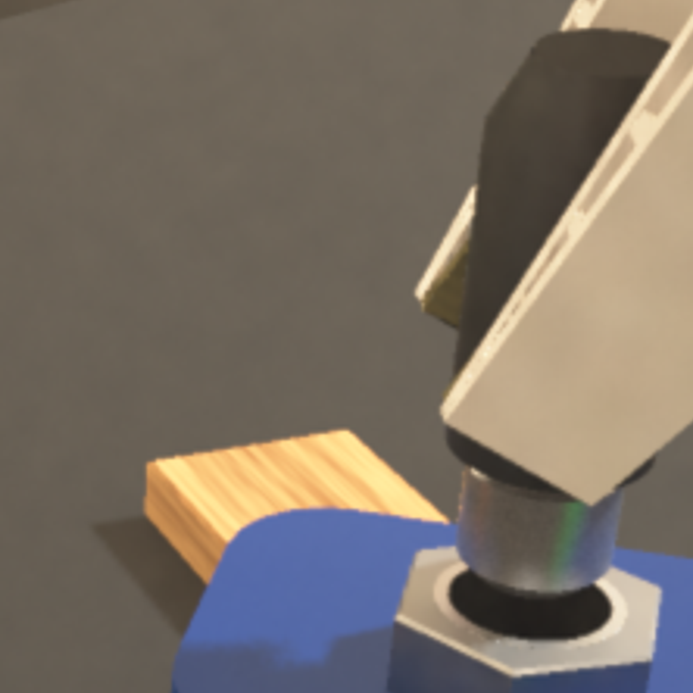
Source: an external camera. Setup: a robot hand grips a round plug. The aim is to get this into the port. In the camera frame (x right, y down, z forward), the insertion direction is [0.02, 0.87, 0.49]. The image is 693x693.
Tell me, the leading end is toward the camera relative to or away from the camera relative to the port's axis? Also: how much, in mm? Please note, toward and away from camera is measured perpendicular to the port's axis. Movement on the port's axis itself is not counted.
away, 3 mm

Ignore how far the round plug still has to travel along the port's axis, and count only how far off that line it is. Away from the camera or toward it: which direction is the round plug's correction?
Toward the camera.

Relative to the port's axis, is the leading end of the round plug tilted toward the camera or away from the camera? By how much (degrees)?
away, 2 degrees

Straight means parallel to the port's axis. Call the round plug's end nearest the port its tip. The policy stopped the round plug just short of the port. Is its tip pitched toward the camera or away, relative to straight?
Its tip is pitched away from the camera.
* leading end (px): (529, 570)
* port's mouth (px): (529, 600)
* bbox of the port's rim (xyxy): [447, 560, 612, 642]
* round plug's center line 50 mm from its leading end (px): (606, 72)
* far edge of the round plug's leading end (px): (533, 543)
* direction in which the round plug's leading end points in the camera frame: [0.03, 0.85, 0.52]
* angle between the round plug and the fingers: 30 degrees
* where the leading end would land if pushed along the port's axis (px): (527, 586)
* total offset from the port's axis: 3 mm
